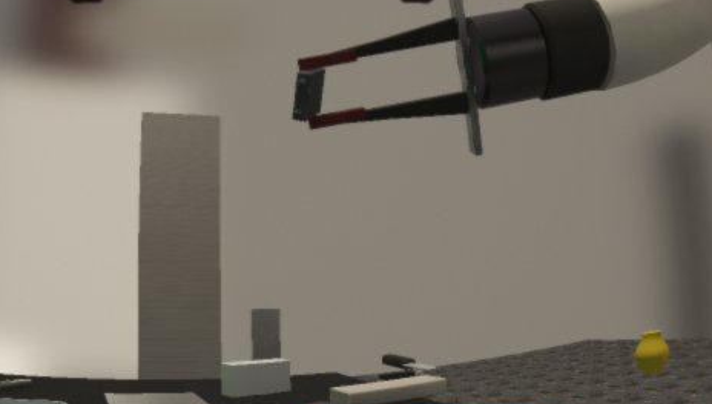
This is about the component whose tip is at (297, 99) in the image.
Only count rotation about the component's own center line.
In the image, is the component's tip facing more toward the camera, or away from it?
Toward

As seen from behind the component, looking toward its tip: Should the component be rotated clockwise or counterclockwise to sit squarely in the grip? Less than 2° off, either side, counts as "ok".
Clockwise
